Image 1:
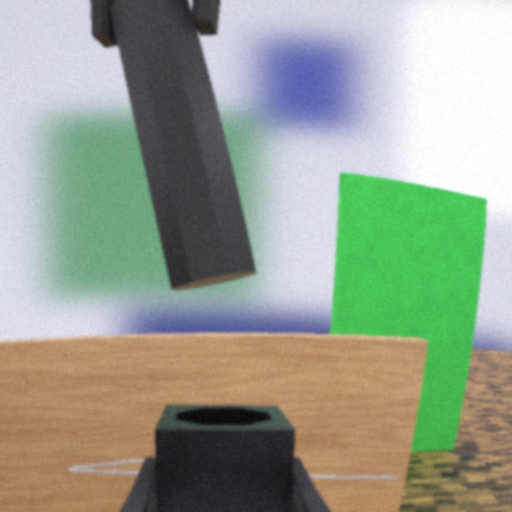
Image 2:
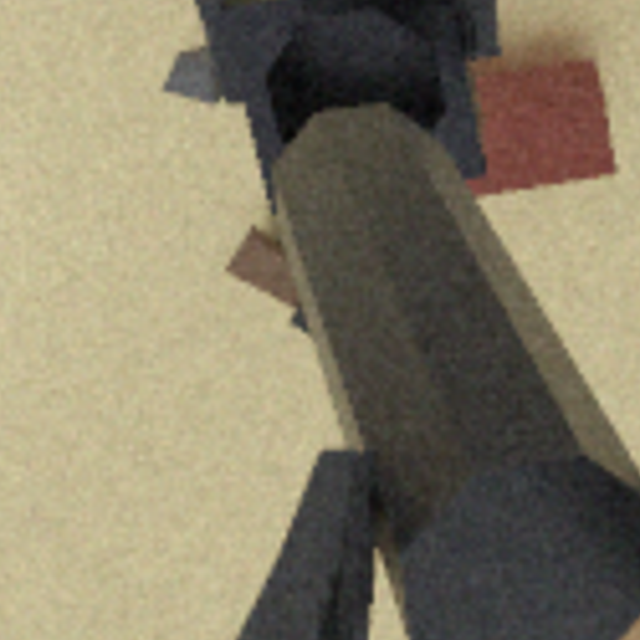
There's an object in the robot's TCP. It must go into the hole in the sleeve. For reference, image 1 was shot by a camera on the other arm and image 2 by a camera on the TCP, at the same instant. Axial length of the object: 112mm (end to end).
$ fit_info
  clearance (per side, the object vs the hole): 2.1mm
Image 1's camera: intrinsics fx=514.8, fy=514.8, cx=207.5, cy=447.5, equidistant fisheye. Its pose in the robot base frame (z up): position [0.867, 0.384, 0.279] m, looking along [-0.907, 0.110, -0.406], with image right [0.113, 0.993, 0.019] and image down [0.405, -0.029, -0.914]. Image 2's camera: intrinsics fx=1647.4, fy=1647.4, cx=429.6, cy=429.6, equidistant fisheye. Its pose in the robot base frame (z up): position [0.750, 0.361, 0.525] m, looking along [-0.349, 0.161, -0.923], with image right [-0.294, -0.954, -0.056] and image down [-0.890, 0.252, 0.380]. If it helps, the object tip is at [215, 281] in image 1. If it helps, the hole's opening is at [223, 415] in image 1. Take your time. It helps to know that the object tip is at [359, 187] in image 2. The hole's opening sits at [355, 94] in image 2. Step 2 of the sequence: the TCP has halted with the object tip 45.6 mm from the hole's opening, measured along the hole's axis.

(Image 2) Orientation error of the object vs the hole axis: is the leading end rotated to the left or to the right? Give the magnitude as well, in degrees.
left, 11.8 deg
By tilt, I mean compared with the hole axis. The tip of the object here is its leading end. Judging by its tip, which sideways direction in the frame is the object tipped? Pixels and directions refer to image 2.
Left
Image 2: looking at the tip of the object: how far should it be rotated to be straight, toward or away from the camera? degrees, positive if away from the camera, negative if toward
-2.9°
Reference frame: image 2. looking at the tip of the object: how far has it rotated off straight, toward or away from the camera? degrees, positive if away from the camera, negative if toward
+2.9°
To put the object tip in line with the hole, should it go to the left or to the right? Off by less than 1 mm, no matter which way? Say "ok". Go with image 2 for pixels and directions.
left
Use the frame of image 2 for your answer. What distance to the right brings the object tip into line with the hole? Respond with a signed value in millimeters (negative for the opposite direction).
-2.9
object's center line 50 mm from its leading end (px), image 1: [184, 143]
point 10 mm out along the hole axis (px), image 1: [223, 386]
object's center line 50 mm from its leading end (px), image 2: [419, 319]
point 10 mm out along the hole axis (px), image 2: [352, 112]
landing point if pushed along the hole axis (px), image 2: [370, 94]
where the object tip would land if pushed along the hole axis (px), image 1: [214, 415]
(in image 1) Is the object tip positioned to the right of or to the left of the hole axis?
left
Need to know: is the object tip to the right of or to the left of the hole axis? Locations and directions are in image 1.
left
